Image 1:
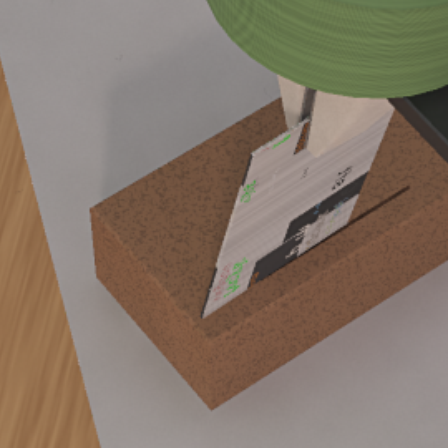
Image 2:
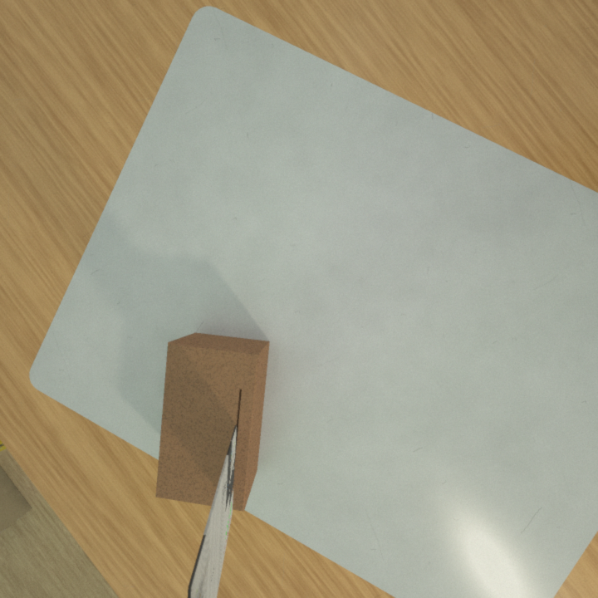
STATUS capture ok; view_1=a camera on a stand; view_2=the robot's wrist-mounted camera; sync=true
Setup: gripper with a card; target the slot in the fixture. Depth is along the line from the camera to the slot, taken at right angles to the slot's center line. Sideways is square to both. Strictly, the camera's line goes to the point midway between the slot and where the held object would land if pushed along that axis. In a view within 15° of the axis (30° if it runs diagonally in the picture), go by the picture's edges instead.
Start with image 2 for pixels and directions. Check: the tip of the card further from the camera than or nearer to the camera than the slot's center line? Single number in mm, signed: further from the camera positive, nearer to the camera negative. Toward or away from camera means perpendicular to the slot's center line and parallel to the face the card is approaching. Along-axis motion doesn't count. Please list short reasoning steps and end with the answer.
Image 2: tip at (233, 468), slot at (236, 431)
Image 1: tip at (274, 269), slot at (336, 231)
Let g be the gap along the axis, d the offset away from image 2's camera, and s the offset to the right in image 2
s ≈ 8.7 mm
In image 2 it looks 17.9 mm out along the axis: 0.57 g + 0.82 d - 0.04 s = 17.9
In image 1 it looks -11.8 mm out along the axis: 0.59 g - 0.29 d - 0.75 s = -11.8
Solving: g = 1.5 mm, d = 21.2 mm
Final answer: 21.2
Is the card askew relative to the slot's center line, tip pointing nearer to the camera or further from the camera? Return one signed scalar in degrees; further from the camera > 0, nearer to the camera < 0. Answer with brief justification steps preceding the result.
Tip at (233, 468)
50 mm back along its center line: (215, 551)
If it were straight, that would be at (193, 557)
The difference has a component of 13.5 px nearer to the camera
At about 2.23 px/mm, that's 13.5 / 2.23 = 6.1 mm
Its back end leans asin(6.1 / 50) = 7° that way, so its tip points further from the camera
Final answer: 7
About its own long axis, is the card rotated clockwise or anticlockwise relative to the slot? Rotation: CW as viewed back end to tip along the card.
anticlockwise
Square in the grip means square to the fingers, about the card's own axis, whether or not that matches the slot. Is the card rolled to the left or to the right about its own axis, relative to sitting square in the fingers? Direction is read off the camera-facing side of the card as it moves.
left
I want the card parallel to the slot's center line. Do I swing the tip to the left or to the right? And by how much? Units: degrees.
8 degrees right
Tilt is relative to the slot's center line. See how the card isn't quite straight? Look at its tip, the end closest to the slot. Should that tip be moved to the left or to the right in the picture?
Right
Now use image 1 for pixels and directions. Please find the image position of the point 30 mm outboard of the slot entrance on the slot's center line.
(341, 167)
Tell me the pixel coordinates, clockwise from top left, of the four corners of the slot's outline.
(262, 275), (405, 186), (408, 189), (264, 278)
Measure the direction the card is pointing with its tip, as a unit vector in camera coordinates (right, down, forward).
[-0.14, 0.46, 0.88]
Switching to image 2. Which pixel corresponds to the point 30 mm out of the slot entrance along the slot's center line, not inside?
(217, 466)
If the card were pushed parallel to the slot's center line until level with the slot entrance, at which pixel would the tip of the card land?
(234, 466)
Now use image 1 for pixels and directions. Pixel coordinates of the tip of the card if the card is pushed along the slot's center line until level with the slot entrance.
(274, 272)
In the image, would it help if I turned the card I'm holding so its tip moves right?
Yes
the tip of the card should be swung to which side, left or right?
right
